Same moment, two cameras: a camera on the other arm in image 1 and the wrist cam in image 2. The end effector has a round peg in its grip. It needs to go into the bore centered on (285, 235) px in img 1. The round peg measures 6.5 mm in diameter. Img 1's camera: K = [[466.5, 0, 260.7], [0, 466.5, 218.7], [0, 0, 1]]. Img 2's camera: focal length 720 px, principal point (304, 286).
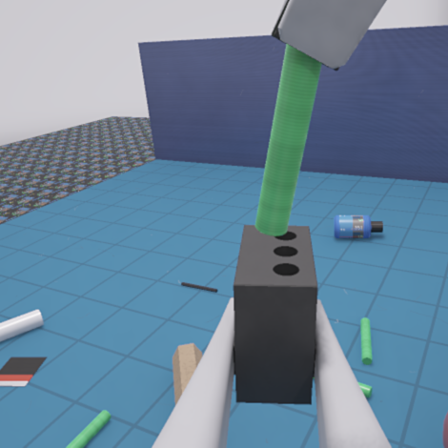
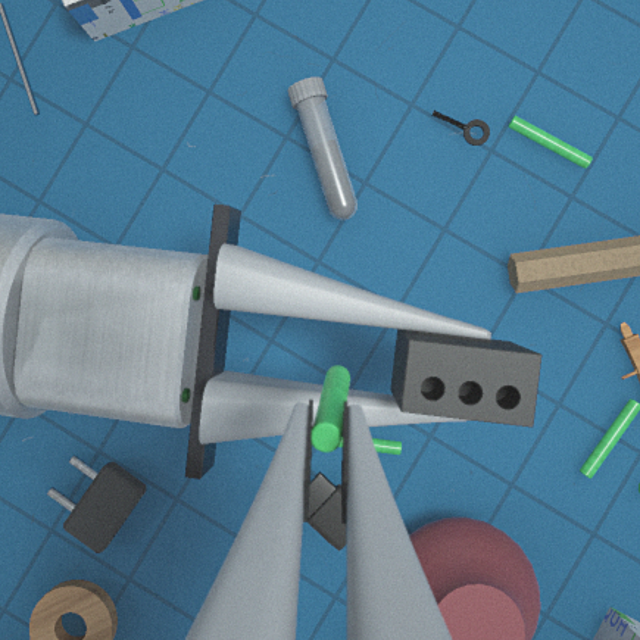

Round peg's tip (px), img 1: (270, 229)
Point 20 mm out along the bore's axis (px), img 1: (286, 176)
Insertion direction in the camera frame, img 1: [0.00, 0.92, 0.38]
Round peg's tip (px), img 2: (338, 376)
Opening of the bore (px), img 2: (508, 397)
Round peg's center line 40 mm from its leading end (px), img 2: (326, 432)
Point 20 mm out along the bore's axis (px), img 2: (525, 410)
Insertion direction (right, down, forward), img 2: [0.04, -0.03, 1.00]
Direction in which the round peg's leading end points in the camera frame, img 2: [0.11, -0.18, 0.98]
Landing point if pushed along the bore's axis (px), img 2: (337, 364)
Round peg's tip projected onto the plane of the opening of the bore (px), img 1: (269, 333)
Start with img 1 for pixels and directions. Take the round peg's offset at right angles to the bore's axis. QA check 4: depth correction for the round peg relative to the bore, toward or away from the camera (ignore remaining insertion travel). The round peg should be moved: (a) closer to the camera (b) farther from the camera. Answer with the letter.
b
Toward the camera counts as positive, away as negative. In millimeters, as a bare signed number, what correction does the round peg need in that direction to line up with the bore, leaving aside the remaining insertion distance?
-52.3
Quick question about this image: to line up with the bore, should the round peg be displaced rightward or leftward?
It should be displaced rightward.
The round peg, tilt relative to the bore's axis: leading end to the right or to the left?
Left
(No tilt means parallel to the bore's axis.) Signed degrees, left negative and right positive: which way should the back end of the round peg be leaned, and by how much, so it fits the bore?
-9°
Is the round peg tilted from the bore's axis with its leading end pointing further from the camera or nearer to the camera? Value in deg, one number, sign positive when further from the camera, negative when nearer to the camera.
3
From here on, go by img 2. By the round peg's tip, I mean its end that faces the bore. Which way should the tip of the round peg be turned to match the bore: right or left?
Left
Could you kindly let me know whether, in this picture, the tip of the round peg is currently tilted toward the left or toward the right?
The tip is tilted toward the right.
